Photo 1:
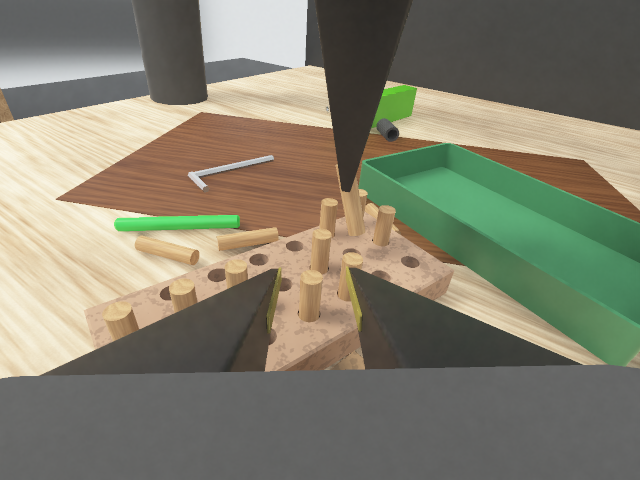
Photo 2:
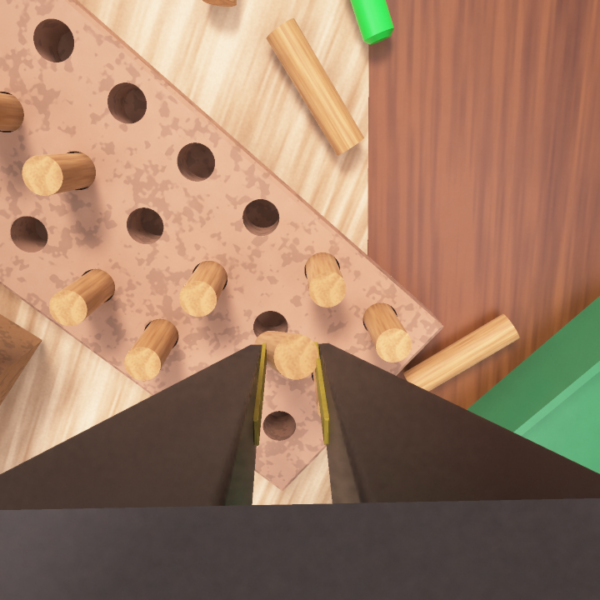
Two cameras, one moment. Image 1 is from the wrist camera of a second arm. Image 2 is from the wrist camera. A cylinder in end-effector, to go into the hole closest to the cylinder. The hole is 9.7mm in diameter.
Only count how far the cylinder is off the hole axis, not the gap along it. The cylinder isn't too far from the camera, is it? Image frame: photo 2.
Yes, it is.
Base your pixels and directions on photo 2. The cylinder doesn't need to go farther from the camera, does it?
No, it doesn't.
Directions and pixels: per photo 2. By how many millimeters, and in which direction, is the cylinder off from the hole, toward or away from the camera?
0.9 mm away from the camera
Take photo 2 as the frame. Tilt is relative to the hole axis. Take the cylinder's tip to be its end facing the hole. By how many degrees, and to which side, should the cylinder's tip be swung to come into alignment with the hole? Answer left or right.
8 degrees, right
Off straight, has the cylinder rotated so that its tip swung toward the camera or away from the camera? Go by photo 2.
Away from the camera
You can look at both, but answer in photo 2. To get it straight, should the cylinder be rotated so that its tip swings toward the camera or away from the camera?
Toward the camera
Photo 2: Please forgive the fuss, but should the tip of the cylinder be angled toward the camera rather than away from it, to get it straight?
Yes
